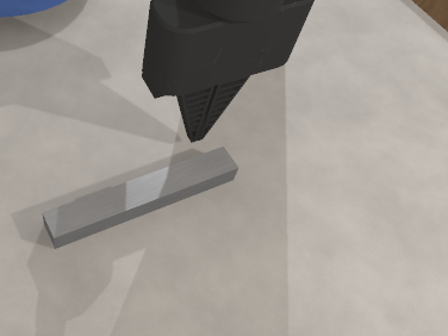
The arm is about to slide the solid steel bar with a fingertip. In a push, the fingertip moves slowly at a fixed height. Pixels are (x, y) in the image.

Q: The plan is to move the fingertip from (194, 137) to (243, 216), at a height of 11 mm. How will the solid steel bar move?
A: It slides, and turns clockwise by about 35° (seen from above).

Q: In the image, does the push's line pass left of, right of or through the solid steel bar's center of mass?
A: Right of it
